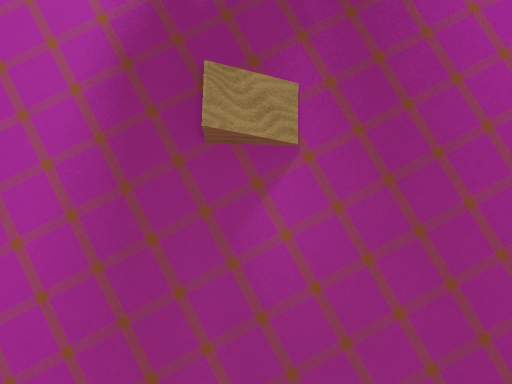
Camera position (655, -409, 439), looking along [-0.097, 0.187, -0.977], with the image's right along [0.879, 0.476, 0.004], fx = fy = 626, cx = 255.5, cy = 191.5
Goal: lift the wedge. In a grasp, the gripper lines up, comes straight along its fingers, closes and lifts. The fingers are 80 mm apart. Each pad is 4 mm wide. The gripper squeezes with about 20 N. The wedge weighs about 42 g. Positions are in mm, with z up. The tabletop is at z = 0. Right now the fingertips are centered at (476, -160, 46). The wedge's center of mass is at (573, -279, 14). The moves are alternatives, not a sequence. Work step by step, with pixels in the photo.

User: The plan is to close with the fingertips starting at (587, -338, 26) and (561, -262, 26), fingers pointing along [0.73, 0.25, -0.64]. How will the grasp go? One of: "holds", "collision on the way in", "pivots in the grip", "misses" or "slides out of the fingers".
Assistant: Open fingertips: (214, 183) and (235, 74)
Their height above the table: 26 mm
Way in: a finger hits the wedge at (207, 61).
Answer: collision on the way in

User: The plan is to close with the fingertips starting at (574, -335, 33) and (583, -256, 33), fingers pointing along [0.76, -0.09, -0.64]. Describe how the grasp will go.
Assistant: Open fingertips: (199, 168) and (267, 76)
Their height above the table: 33 mm
Way in: clear.
The fingers overlap it by 11 mm from their tips.
They meet a corner or a slope.
That's too steep for friction to hold.
Answer: It slips out of the fingers as they lift.
